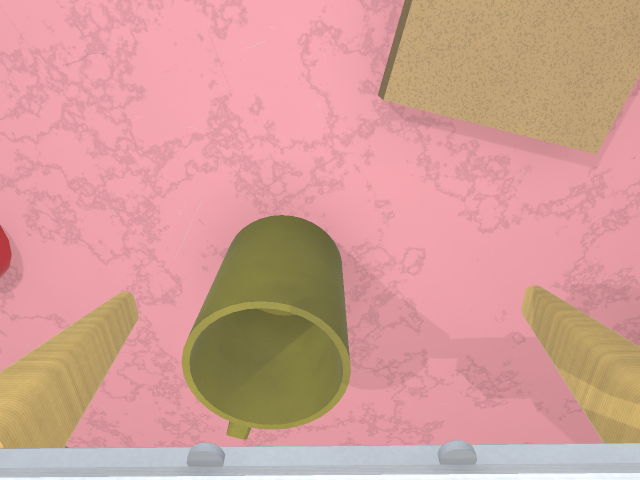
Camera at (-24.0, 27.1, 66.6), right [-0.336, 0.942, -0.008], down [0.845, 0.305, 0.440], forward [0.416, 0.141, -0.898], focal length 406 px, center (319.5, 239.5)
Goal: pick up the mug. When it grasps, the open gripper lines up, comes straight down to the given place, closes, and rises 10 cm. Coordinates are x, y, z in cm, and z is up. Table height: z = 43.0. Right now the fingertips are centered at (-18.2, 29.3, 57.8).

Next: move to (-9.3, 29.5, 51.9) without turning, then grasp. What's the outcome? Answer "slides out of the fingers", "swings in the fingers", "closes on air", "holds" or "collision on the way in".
holds
